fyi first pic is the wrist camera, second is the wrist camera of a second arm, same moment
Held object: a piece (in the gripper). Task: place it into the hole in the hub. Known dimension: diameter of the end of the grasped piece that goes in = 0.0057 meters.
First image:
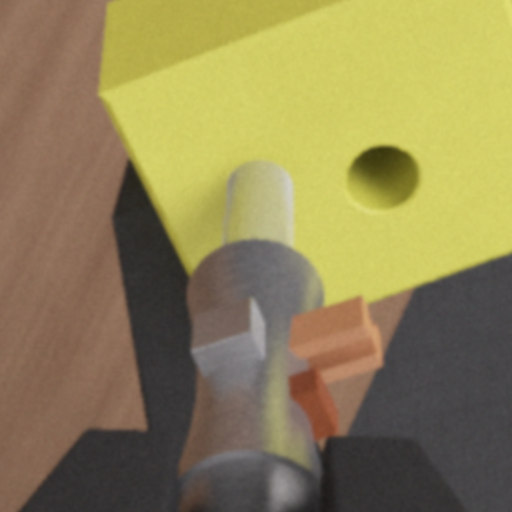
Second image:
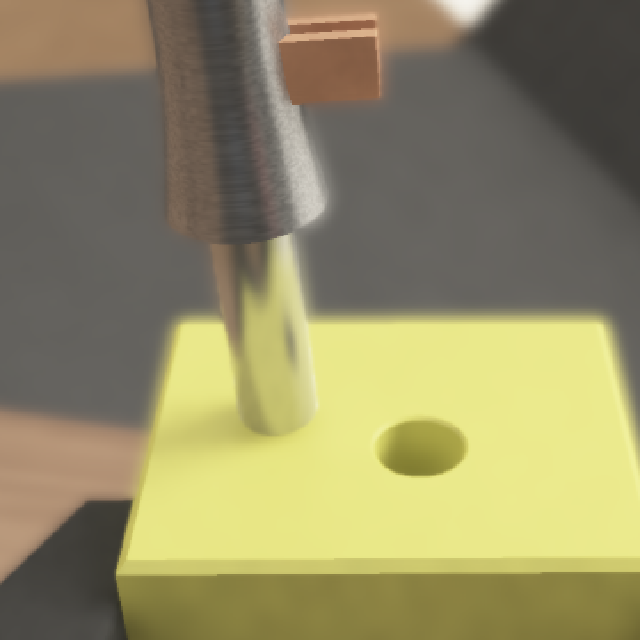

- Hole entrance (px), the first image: (382, 179)
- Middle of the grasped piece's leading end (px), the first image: (259, 187)
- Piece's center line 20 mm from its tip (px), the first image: (255, 320)
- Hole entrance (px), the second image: (419, 445)
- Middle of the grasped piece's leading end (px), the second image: (278, 411)
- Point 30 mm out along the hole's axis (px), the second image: (425, 24)
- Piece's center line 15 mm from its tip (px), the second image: (250, 228)
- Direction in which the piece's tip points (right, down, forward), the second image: [0.06, 0.79, 0.61]
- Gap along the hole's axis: 0.3 mm
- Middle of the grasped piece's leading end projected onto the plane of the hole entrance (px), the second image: (279, 414)
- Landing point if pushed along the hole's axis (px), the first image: (259, 186)
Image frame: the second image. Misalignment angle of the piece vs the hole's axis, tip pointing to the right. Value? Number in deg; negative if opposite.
+4
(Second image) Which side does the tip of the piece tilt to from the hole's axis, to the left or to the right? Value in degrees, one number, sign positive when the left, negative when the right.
-4
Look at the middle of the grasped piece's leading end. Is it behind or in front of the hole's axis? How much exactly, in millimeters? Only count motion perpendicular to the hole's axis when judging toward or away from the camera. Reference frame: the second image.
4.0 mm behind
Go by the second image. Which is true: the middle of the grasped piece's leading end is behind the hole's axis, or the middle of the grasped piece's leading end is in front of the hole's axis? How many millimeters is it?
4.0 mm behind
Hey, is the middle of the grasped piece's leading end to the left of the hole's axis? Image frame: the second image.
Yes
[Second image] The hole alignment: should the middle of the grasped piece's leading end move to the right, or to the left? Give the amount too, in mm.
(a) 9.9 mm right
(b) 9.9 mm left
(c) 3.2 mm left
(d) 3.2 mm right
a
